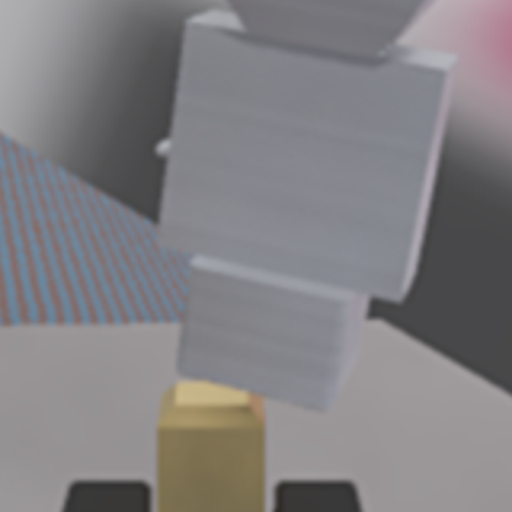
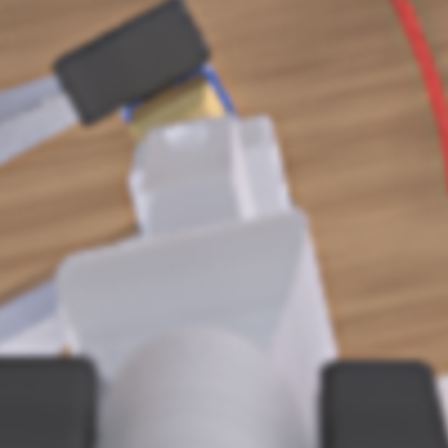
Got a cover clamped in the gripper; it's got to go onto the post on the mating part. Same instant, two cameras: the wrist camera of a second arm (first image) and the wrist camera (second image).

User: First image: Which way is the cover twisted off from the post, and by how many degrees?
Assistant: Clockwise, 16°
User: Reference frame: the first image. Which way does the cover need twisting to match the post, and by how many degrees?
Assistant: Counterclockwise, 16°
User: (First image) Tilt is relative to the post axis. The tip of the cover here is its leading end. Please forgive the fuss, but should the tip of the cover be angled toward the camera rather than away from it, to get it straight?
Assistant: Yes
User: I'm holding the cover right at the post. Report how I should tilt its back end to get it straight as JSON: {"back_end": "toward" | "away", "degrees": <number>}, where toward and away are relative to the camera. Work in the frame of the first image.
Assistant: {"back_end": "away", "degrees": 8}
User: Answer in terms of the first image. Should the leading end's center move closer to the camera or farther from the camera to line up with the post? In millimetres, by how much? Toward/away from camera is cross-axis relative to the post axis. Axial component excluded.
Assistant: closer, 0.2 mm
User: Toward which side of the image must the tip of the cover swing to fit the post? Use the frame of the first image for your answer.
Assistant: Right
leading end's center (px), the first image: [269, 365]
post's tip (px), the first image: [211, 393]
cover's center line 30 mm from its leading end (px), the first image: [316, 85]
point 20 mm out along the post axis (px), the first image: [211, 205]
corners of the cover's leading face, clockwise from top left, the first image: [217, 322], [359, 356], [329, 414], [171, 374]
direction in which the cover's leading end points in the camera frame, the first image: [-0.14, 0.94, 0.32]
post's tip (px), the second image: [191, 146]
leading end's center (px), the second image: [216, 193]
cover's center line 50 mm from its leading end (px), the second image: [210, 363]
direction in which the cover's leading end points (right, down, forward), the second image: [-0.02, -0.24, 0.97]
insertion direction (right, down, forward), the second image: [-0.07, -0.05, 1.00]
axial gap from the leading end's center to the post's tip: 3.0 mm
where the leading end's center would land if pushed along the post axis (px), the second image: [215, 189]
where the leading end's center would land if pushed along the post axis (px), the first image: [269, 392]
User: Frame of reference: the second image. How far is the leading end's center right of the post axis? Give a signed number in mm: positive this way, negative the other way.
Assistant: 3.0
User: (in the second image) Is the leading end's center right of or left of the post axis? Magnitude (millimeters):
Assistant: right, 3.0 mm
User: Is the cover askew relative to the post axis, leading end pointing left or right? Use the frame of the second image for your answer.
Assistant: right
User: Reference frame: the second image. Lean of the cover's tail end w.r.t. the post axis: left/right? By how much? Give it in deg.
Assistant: left, 3°
